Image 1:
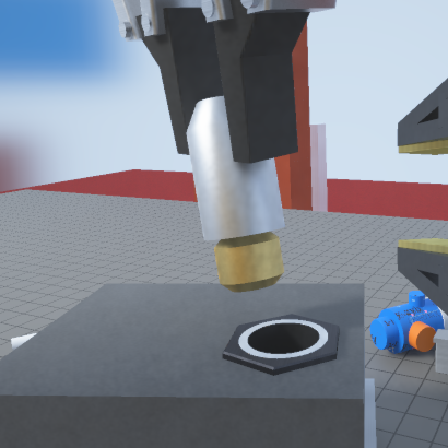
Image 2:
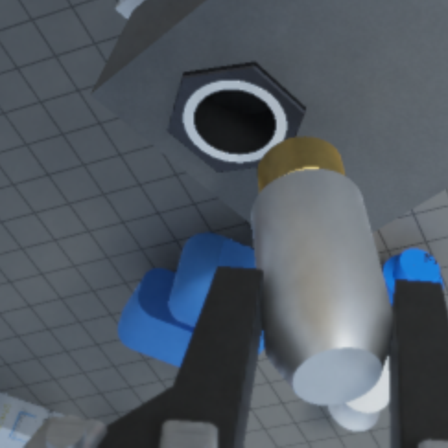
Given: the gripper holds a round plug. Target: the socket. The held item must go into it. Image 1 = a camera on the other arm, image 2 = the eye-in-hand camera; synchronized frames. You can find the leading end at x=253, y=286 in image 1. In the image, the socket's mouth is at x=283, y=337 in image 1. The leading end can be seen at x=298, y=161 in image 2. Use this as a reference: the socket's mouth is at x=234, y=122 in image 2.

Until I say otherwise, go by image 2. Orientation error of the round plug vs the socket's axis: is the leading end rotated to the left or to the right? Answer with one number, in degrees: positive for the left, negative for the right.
+12
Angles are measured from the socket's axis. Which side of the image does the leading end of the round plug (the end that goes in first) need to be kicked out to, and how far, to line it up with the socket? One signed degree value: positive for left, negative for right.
-12°
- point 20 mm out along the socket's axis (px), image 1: x=280, y=257
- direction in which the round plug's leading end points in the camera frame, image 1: [0.16, 0.99, 0.03]
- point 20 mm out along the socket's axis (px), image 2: x=218, y=189
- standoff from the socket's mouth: 9.1 mm
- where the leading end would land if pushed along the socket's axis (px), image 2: x=302, y=132
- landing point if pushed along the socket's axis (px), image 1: x=255, y=319
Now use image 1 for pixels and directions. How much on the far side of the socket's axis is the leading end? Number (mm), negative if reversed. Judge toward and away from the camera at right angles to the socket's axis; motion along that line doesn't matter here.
+12.3
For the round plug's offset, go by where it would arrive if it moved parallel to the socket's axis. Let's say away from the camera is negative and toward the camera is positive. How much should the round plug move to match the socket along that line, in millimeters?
+12.3 mm
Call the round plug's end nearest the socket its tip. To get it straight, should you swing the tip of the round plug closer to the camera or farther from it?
farther
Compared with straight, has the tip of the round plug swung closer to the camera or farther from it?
closer
